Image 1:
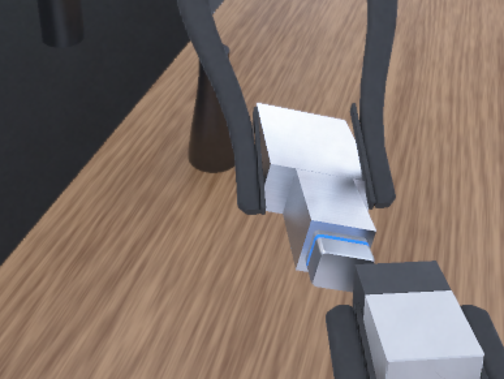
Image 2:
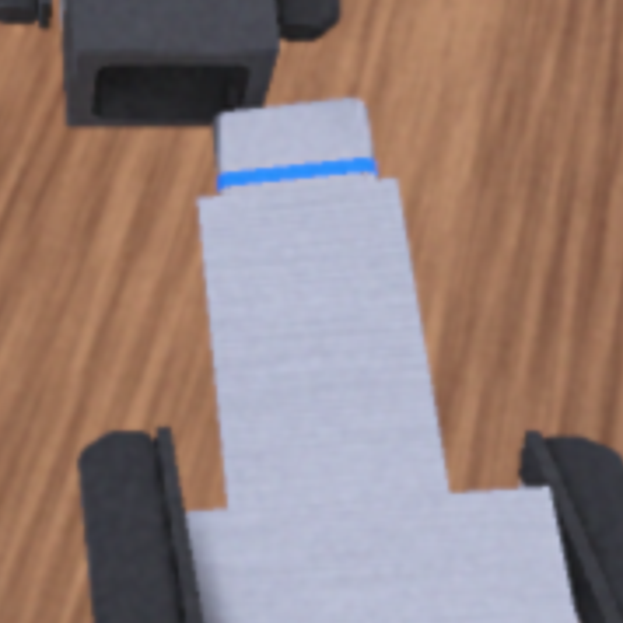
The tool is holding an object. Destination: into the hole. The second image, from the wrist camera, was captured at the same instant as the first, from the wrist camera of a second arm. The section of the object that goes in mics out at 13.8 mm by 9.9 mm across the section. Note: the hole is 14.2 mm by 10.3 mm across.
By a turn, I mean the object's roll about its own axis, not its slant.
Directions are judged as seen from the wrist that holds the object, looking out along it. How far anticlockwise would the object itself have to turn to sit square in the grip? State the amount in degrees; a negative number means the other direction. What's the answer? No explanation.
-14.9

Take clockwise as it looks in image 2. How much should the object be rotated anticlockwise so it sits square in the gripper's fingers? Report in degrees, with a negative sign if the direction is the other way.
-14.9

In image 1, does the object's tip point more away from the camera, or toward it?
toward
